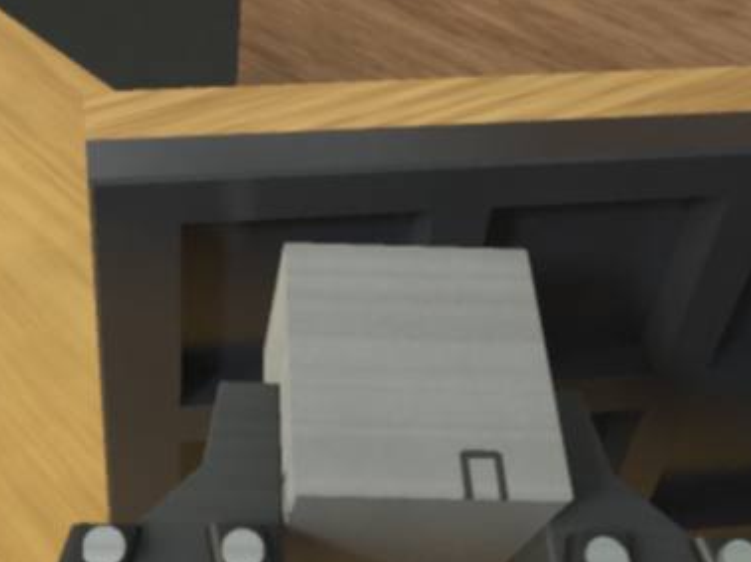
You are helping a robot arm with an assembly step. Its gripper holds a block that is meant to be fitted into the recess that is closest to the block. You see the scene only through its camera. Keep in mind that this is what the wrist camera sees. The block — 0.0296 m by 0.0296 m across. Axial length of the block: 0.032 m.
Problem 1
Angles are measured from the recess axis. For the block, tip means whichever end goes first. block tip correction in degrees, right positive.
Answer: -13

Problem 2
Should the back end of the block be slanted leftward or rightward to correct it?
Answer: It should be slanted rightward.

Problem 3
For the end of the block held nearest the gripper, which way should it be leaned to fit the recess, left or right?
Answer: right

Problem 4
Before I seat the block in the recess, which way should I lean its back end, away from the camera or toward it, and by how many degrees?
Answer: Toward the camera, by 17 degrees.

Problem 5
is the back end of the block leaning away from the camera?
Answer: yes

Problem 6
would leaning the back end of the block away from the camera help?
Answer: no

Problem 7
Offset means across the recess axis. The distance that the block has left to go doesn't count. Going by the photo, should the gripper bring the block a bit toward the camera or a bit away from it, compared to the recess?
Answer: A bit away from the camera, 8.6 mm.

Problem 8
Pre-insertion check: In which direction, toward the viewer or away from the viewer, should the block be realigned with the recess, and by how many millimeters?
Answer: Away from the viewer, 8.6 mm

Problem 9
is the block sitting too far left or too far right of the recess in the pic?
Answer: too far right
